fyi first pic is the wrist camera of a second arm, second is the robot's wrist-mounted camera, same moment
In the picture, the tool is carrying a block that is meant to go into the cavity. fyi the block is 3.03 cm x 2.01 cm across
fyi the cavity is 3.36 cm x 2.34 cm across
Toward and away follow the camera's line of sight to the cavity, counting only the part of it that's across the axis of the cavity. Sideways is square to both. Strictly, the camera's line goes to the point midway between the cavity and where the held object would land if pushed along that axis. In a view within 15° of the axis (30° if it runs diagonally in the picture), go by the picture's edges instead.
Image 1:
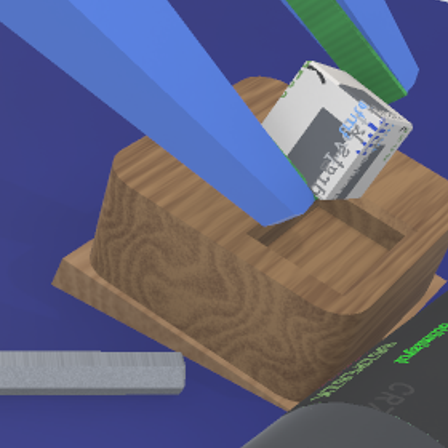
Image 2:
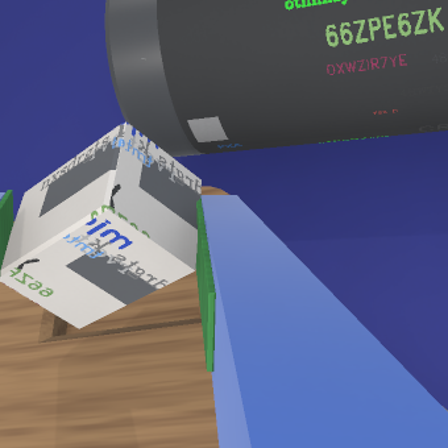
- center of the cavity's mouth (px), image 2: (123, 271)
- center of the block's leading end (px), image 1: (306, 172)
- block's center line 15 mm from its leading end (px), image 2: (83, 215)
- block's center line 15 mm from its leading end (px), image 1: (347, 116)
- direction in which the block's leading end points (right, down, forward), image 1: [-0.59, 0.75, 0.29]
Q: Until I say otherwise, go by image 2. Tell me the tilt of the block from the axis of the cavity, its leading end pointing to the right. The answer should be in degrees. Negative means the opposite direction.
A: 16
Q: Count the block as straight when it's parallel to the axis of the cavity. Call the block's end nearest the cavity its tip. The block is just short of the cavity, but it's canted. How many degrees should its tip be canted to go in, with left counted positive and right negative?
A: +16°
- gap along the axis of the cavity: 18 mm
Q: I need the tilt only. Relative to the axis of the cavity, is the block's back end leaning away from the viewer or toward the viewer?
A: away
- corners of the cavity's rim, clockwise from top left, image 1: (257, 234), (328, 180), (408, 229), (343, 289)
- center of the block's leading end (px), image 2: (143, 256)
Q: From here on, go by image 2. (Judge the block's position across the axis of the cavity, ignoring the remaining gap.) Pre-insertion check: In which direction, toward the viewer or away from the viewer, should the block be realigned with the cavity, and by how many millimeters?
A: Away from the viewer, 13 mm
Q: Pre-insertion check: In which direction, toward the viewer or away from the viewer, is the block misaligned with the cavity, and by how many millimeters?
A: Toward the viewer, 13 mm
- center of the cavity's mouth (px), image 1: (335, 231)
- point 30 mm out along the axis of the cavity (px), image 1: (379, 125)
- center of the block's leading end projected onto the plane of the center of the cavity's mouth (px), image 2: (173, 298)
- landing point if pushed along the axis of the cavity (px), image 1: (282, 235)
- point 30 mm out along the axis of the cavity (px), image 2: (63, 197)
